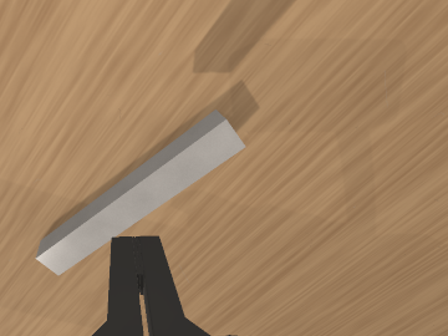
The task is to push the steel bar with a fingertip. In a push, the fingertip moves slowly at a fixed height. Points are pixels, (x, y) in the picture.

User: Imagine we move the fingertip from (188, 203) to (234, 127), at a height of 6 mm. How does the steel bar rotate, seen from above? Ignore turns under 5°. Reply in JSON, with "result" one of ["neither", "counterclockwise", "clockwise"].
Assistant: {"result": "counterclockwise"}
